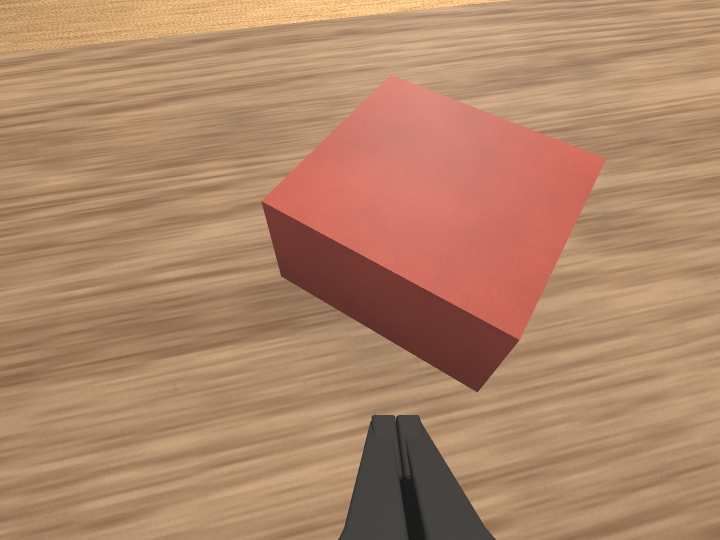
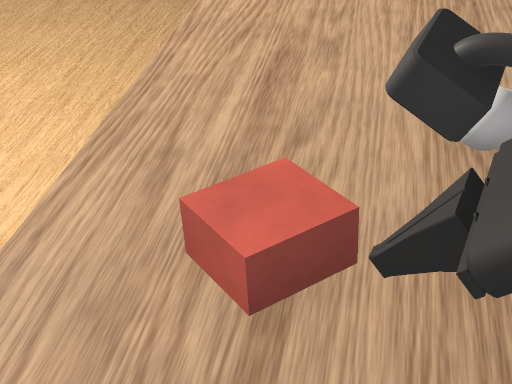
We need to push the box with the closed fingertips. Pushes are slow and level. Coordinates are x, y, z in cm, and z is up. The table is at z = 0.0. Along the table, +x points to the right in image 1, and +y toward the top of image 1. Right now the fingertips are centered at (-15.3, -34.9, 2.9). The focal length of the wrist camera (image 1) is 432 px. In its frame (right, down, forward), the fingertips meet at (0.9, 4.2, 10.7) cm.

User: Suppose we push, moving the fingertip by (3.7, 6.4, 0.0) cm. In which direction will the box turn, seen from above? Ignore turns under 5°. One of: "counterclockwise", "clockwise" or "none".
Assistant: counterclockwise

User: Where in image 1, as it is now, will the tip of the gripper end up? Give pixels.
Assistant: (499, 235)

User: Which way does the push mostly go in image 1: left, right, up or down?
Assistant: up
